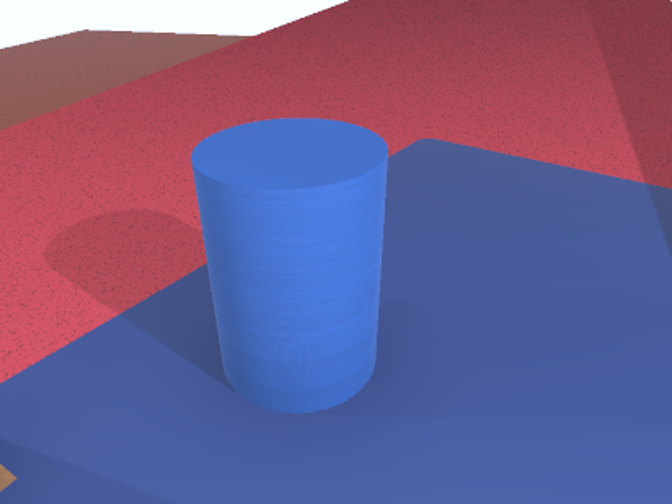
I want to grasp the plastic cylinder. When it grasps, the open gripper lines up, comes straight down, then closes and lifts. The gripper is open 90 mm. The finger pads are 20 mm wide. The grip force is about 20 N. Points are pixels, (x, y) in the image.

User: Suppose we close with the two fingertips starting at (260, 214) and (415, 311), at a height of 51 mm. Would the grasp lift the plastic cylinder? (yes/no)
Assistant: yes
